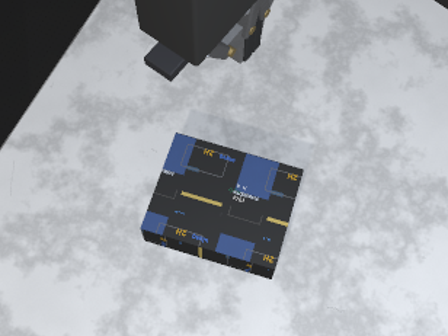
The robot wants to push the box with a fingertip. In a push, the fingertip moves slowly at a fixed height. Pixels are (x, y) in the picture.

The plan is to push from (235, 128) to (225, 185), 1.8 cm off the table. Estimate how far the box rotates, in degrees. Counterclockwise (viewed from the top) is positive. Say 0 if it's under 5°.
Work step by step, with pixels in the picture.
In the picture, it goes mostly down.
The center of mass is at (223, 205).
The push's line passes through the center of mass.
Pushing down, through the center of mass, slides it with almost no turn.
Answer: 0
